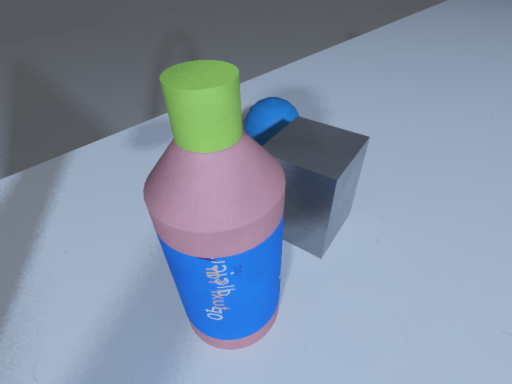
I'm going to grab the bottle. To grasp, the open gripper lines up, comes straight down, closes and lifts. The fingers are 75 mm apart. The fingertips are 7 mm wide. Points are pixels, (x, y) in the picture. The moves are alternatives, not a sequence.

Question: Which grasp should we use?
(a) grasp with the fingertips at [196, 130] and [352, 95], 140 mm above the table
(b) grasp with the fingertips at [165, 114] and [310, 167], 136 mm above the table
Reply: (b)
